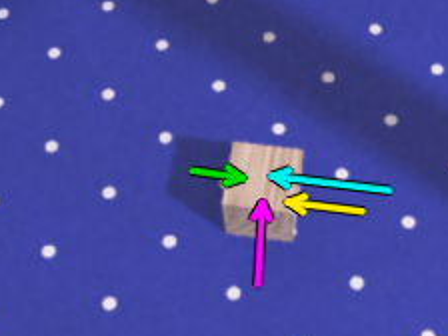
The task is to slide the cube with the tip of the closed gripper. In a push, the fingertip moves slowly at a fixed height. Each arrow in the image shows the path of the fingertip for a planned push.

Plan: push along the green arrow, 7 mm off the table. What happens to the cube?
It slides, and turns clockwise by about 20° (seen from above).
